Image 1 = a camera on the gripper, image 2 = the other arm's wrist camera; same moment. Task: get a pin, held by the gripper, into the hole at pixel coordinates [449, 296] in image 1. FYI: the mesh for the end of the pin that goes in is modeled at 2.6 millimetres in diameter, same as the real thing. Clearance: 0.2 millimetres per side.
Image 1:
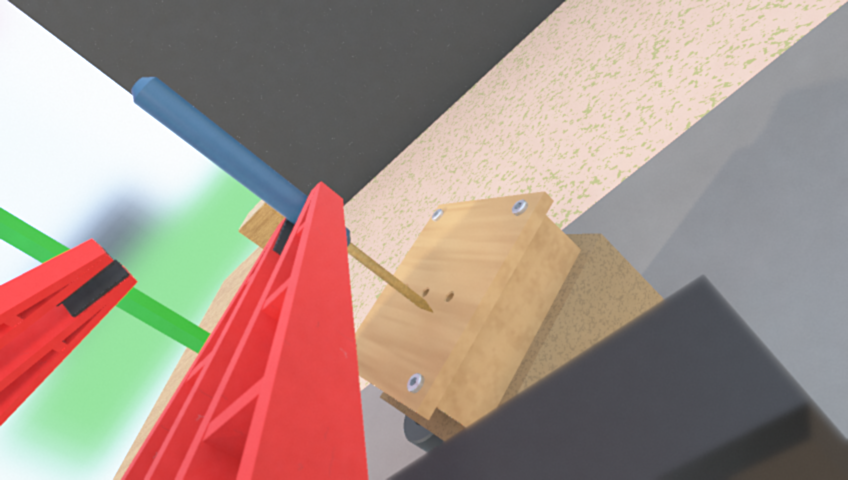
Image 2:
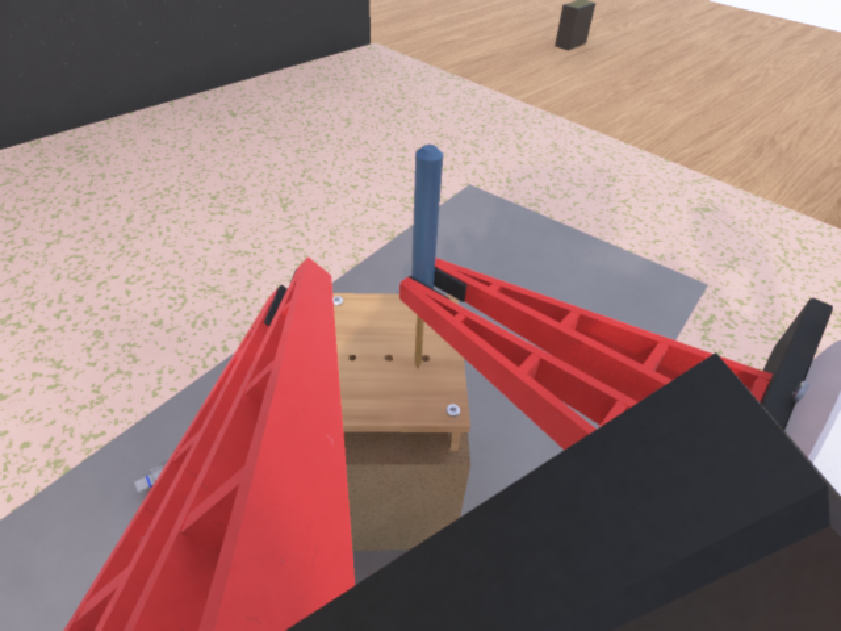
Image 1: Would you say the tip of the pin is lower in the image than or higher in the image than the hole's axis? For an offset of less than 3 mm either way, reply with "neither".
Lower

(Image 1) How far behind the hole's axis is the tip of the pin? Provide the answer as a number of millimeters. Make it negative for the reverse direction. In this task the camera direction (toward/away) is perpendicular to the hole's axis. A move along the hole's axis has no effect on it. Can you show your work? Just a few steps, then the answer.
Image 1: tip at (432, 312), hole at (449, 296)
Image 2: tip at (417, 368), hole at (425, 357)
Let g be the gap along the axis, d the offset away from image 1's camera, and s the offset downward in image 1
s ≈ 5.9 mm
In image 1 it looks 0.8 mm out along the axis: 0.88 g + 0.48 d - 0.01 s = 0.8
In image 2 it looks -2.5 mm across the axis (right is positive): -0.99 d - 0.15 s = -2.5
Solving: g = 0.1 mm, d = 1.6 mm
Final answer: 1.6

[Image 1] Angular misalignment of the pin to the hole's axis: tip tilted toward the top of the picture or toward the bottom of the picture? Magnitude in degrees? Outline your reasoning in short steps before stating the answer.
Tip at (432, 312)
50 mm back along its center line: (280, 194)
If it were straight, that would be at (280, 194)
The difference has a component of 0.0 px toward the top of the picture
At about 4.39 px/mm, that's 0.0 / 4.39 = 0.0 mm
Its back end leans asin(0.0 / 50) = 0° that way
Final answer: 0°

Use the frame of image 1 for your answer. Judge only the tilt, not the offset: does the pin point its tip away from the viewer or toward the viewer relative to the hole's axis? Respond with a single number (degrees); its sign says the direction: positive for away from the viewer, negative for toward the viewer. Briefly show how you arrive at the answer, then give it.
Tip at (432, 312)
50 mm back along its center line: (280, 194)
If it were straight, that would be at (280, 194)
The difference has a component of 0.0 px toward the viewer
At about 0.58 px/mm, that's 0.0 / 0.58 = 0.0 mm
Its back end leans asin(0.0 / 50) = 0° that way
Final answer: 0
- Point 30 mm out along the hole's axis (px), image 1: (364, 228)
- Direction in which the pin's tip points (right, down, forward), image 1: [0.71, 0.59, 0.38]
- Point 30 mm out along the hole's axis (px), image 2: (429, 297)
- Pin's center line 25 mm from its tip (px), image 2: (420, 319)
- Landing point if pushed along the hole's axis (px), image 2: (417, 369)
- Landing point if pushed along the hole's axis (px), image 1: (433, 312)
